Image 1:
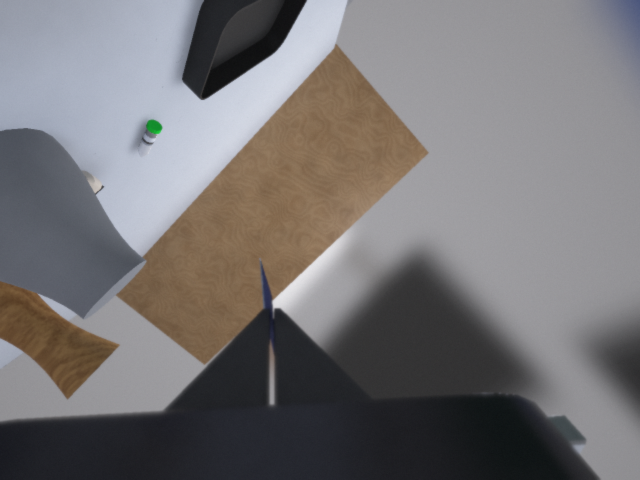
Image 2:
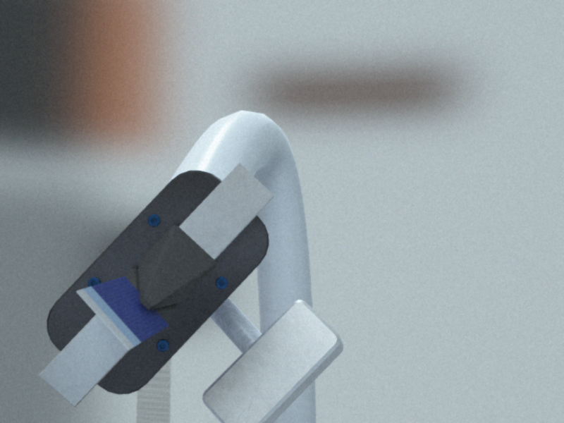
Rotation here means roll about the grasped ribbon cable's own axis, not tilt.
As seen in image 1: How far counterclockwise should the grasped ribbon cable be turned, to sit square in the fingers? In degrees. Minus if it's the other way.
-4

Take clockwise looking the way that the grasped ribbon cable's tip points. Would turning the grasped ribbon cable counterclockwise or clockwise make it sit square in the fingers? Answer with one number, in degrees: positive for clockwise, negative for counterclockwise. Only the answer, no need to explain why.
4

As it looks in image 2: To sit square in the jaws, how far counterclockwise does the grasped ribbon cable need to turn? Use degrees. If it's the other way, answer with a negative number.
4

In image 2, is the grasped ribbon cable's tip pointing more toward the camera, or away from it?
Toward

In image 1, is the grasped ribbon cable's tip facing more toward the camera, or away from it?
Away
